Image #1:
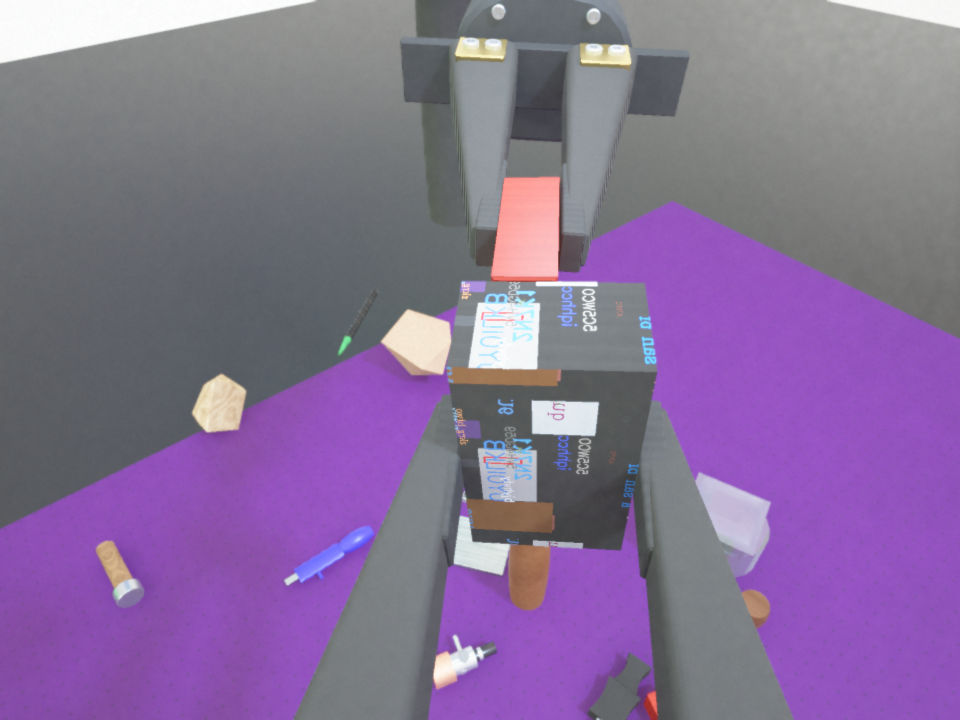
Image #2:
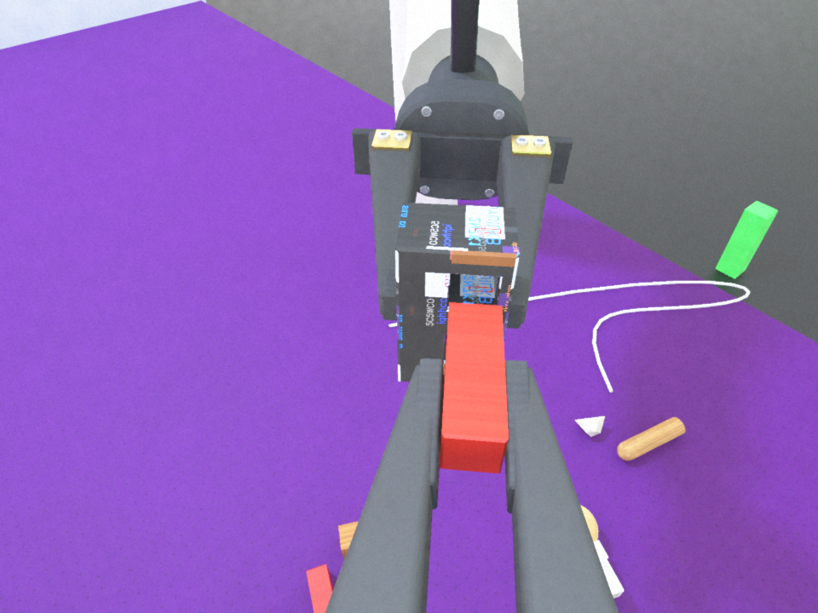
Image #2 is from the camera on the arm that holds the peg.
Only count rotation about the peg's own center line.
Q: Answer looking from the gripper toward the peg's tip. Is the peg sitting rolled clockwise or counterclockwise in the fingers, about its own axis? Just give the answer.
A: Clockwise
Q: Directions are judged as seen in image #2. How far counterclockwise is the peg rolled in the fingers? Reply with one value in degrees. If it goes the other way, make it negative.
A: -4
